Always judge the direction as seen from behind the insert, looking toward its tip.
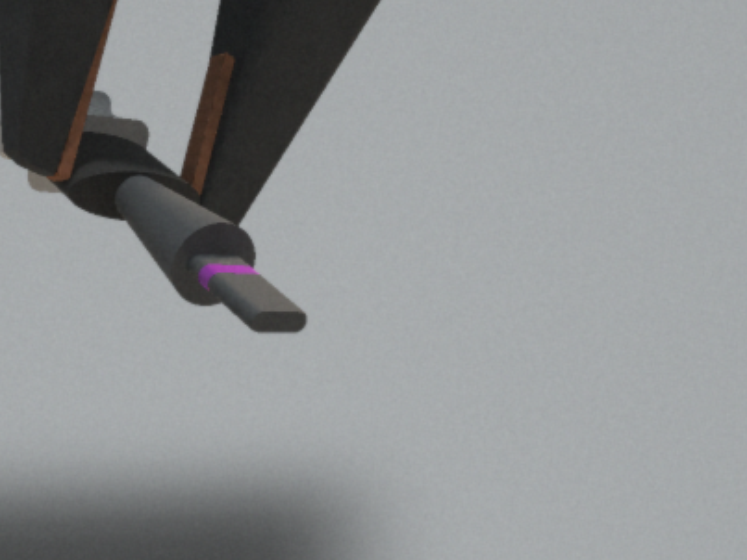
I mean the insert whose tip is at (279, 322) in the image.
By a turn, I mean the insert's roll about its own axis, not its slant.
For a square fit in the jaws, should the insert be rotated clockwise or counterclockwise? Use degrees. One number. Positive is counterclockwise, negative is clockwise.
18
